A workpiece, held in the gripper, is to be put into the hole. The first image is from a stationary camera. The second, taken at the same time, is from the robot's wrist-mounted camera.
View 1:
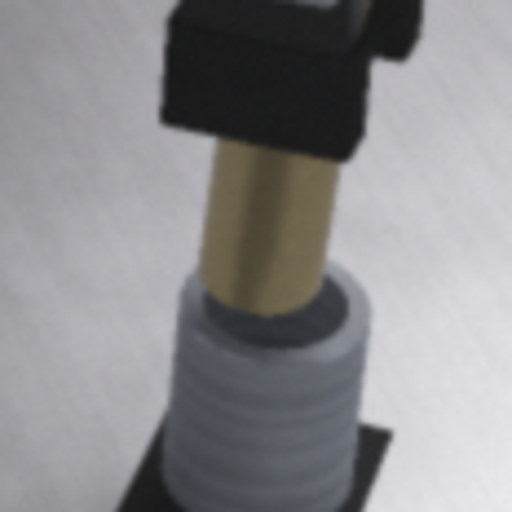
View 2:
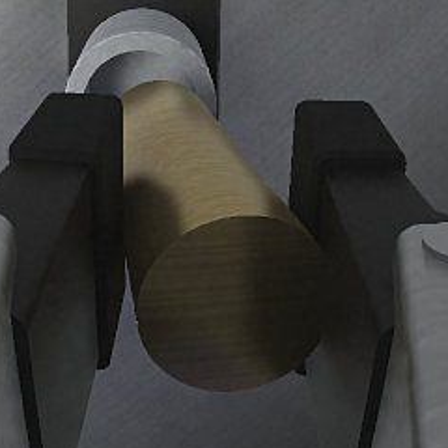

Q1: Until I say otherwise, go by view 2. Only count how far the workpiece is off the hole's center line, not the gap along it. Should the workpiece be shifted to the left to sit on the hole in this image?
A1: Yes

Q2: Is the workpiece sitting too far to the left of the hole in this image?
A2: No

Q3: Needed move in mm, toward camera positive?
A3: 1.8 mm

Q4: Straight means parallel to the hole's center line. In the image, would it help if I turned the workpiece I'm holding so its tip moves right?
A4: Yes

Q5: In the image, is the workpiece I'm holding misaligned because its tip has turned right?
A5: No

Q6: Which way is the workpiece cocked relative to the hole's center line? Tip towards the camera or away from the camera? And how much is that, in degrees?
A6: 3° away
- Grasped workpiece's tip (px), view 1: (260, 269)
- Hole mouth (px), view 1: (276, 303)
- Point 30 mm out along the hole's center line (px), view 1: (298, 108)
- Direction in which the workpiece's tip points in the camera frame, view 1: [-0.15, 0.79, 0.59]
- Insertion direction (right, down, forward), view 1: [-0.12, 0.86, 0.50]
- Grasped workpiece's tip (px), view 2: (158, 131)
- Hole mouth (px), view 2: (140, 107)
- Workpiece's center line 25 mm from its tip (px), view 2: (182, 185)
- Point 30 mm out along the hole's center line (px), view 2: (136, 176)
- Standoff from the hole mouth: 6.8 mm
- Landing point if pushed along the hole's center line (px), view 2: (158, 118)
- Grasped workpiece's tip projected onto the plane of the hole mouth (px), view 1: (255, 313)

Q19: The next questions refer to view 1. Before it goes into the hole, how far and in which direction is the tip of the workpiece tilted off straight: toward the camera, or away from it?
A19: 6° away from the camera

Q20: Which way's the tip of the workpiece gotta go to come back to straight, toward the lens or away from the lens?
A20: Toward
